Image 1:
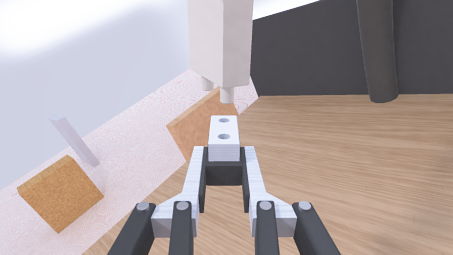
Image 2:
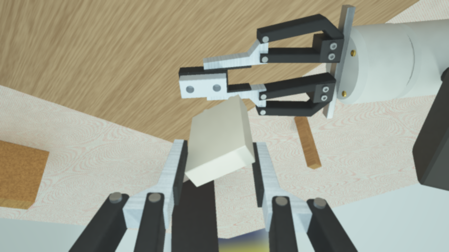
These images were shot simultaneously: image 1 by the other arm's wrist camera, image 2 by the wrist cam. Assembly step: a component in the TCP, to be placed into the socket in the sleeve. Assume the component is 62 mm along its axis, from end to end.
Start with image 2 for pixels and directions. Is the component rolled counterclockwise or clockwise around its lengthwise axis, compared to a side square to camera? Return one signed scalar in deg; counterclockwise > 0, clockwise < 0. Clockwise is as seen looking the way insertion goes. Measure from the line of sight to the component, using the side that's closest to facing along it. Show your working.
Across its tip, its midline runs from [203, 114] to [235, 97]
Square to the camera, that would run from [200, 106] to [238, 105]
So it's rolled about 30° counterclockwise
Final answer: 30

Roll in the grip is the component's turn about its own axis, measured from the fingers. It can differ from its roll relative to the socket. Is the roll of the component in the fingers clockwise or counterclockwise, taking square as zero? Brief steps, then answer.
Across its tip, its midline runs from [203, 114] to [235, 97]
Square in the fingers, that would run from [200, 105] to [237, 106]
So it's rolled about 32° counterclockwise
Final answer: counterclockwise

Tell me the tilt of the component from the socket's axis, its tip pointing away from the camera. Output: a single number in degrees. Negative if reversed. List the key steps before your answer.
If it were straight, the component would be seen about 30° from end-on
It's seen about 30° from end-on
Its back end leans 30 - 30 = 0°
Final answer: 0

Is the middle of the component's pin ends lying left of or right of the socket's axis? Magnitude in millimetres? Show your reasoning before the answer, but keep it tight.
Tip at [219, 106], socket at [203, 88]
Gap along the axis ≈ 21.3 mm
Pushed straight in, it lands at [219, 91]
Its miss has a component of 15.9 px right
Scale that way ≈ 1.33 px/mm
Offset = 15.9 / 1.33 = 12.0 mm
Final answer: right, 12.0 mm

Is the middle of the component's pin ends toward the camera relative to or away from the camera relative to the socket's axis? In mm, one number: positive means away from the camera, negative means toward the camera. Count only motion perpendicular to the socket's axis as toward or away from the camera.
1.9

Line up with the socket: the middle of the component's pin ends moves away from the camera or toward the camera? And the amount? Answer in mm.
toward, 1.9 mm

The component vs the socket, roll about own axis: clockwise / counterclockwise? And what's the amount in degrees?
counterclockwise, 27 deg
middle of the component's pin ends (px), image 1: [216, 95]
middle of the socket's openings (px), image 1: [224, 127]
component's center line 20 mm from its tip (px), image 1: [216, 49]
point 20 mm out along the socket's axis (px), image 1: [223, 90]
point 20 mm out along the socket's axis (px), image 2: [202, 101]
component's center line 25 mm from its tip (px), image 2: [219, 126]
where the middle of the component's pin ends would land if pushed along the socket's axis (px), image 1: [217, 137]

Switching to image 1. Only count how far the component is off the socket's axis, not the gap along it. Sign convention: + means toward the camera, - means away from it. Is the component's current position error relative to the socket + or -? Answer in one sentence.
The error is +.

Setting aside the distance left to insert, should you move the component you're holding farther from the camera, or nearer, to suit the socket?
Farther
